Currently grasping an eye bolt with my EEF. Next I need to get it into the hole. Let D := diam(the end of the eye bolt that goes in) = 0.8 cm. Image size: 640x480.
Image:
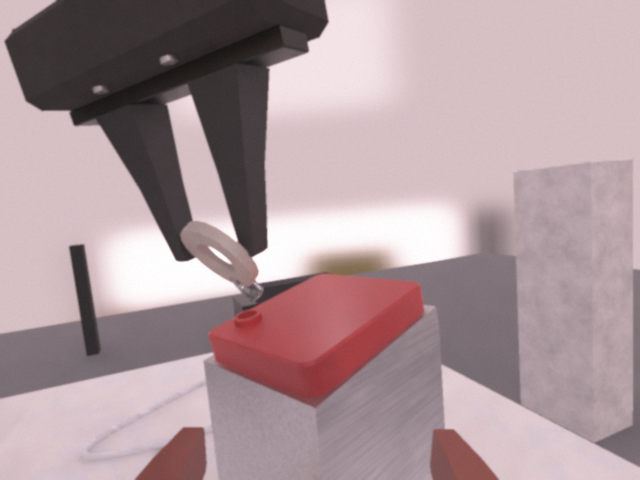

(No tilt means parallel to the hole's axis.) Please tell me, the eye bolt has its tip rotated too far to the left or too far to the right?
Too far to the right.

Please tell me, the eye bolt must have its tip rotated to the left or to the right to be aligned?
To the left.

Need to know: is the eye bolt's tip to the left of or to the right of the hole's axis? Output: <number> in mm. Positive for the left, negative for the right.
-5.6

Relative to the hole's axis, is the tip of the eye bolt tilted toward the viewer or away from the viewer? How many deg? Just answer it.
20.4° away

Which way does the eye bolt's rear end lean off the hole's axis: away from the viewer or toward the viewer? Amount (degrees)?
20.4° toward

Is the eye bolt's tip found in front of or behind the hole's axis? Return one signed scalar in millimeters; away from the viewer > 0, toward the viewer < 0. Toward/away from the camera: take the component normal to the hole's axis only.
2.0

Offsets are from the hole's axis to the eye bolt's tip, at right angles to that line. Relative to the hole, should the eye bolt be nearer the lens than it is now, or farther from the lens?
Nearer

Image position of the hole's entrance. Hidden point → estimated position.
(247, 314)

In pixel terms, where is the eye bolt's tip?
(255, 293)

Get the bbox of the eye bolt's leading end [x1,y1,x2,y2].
[248, 286, 263, 301]

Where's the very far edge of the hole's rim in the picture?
(246, 311)

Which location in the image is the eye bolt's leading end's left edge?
(248, 298)

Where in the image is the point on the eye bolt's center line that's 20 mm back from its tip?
(227, 263)

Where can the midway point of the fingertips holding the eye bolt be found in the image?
(220, 257)

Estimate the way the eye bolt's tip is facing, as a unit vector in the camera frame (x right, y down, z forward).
[0.46, 0.67, 0.58]

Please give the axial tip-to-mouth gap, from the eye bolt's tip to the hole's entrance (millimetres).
7.2

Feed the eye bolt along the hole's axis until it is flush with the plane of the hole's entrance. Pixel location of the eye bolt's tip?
(259, 309)

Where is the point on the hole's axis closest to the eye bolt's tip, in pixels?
(242, 299)

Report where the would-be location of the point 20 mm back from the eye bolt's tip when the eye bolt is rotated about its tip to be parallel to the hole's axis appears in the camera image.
(244, 249)
